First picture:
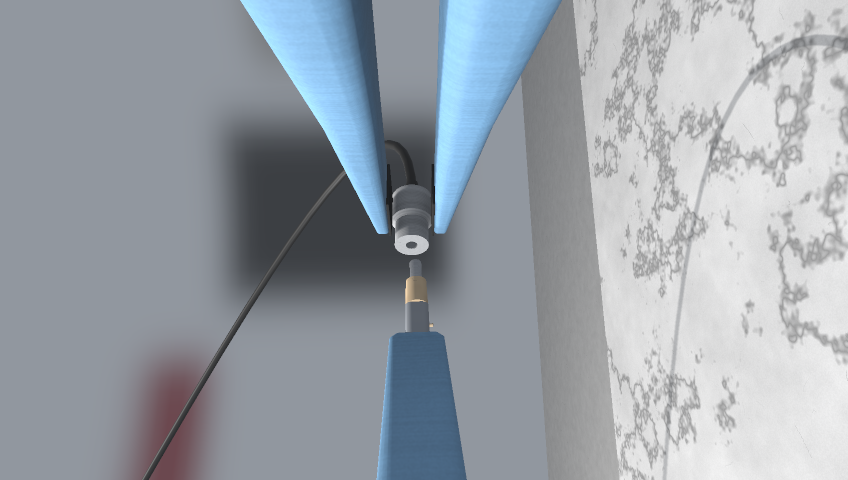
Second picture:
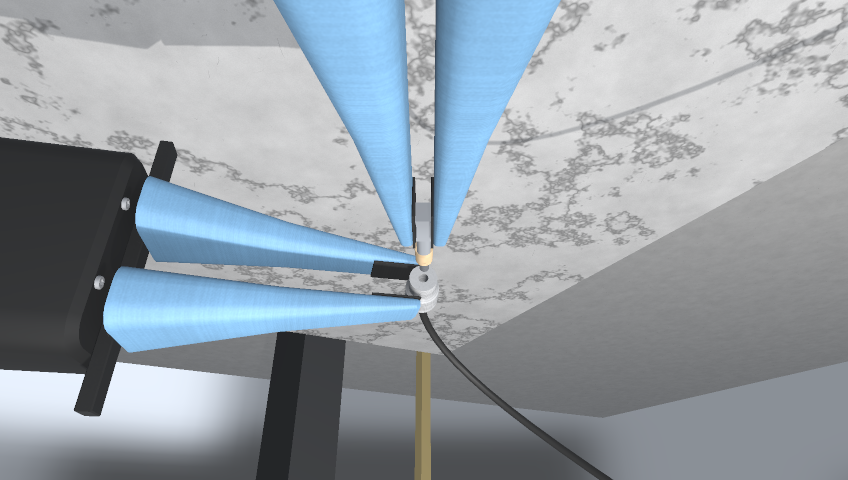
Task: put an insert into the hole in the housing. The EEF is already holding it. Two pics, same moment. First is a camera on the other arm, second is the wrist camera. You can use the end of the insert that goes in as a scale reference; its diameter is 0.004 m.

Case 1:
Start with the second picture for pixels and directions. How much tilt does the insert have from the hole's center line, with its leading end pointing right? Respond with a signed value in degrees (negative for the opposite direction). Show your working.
Leading end at (424, 267)
30 mm back along its center line: (423, 231)
If it were straight, that would be at (427, 232)
The difference has a component of 4.6 px left
At about 2.7 px/mm, that's 4.6 / 2.7 = 1.7 mm
Its tail end leans asin(1.7 / 30) = 3° that way, so its leading end points right
=> 3
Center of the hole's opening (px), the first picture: (411, 245)
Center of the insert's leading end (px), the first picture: (415, 262)
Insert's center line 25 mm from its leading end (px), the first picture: (417, 324)
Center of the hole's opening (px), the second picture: (423, 277)
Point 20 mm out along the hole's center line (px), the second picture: (425, 257)
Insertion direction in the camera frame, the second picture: [-0.05, 0.48, 0.88]
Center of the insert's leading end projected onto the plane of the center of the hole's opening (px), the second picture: (423, 275)
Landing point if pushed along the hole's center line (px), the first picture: (415, 245)
